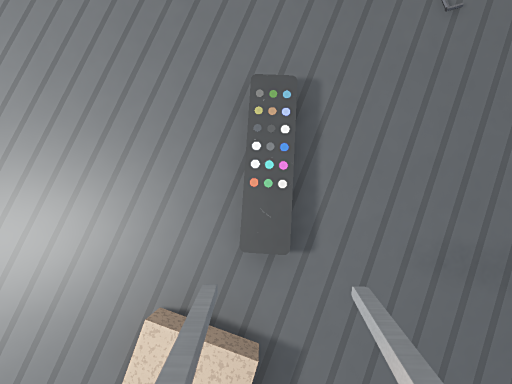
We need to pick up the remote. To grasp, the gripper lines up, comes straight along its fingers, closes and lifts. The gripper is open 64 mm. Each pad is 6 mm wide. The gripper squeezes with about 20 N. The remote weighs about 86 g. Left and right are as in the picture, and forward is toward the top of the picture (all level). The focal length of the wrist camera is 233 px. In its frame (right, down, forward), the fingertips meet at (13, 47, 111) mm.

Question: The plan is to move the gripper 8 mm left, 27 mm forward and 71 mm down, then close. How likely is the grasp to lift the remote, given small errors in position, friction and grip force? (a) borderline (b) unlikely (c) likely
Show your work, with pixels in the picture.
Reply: Open fingertips: (225, 227) and (305, 228)
Their height above the table: 24 mm
Way in: clear.
Between the pads: nothing. They close 7 mm short of it.
Answer: b

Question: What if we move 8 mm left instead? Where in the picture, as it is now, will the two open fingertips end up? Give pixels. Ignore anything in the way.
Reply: (201, 288) and (335, 290)

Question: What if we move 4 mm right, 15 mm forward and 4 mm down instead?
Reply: (226, 255) and (354, 256)

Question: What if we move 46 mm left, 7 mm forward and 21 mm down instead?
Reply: (146, 265) and (256, 266)

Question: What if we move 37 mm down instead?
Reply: (228, 271) and (329, 272)

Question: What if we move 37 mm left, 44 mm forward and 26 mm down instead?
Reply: (167, 201) and (270, 202)

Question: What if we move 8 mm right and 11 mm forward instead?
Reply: (233, 264) and (367, 266)

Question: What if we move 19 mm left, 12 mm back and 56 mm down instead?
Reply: (206, 282) and (296, 283)

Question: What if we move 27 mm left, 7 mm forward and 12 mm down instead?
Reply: (172, 267) and (290, 268)
